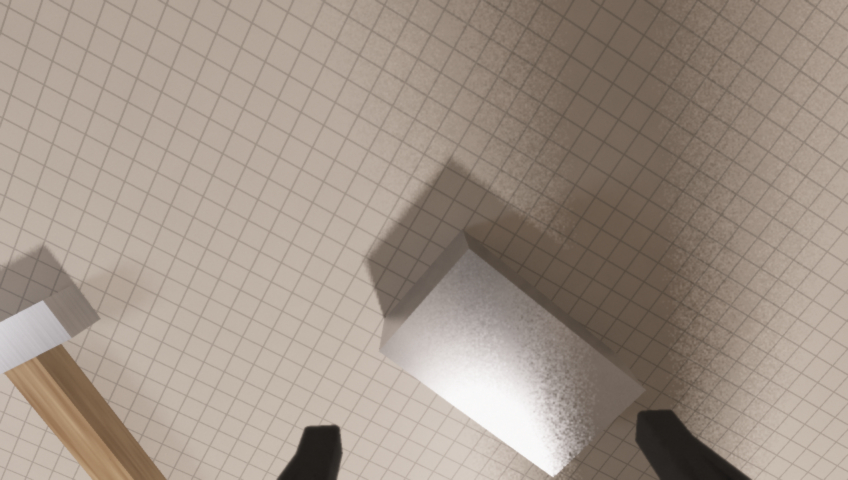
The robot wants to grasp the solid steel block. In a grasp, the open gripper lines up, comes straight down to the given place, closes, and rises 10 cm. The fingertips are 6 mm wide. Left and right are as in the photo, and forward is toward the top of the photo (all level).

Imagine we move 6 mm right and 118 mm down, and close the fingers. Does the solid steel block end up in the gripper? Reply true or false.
false

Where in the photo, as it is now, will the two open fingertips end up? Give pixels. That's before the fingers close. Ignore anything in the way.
[394, 269] and [537, 262]

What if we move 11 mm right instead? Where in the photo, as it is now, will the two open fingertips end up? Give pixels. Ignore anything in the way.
[389, 439] and [683, 426]

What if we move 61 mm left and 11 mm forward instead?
[59, 400] and [361, 386]

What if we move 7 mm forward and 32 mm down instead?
[358, 342] and [590, 332]

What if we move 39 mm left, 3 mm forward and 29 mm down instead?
[219, 363] and [454, 352]

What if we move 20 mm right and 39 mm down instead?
[429, 352] and [646, 342]
